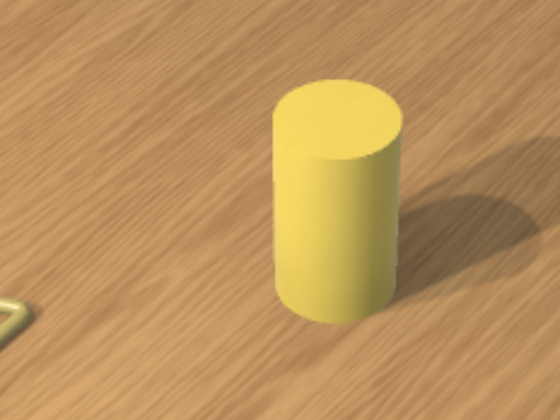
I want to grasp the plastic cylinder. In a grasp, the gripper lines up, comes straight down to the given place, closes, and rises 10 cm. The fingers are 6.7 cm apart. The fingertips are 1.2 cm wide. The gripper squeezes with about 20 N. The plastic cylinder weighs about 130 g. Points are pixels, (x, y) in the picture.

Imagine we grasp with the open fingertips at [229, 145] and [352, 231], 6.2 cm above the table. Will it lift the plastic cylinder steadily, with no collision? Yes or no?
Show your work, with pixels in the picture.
Way in: clear.
The fingers overlap it by 1.9 cm from their tips.
They meet a corner or a slope.
That's too steep for friction to hold.
Answer: No
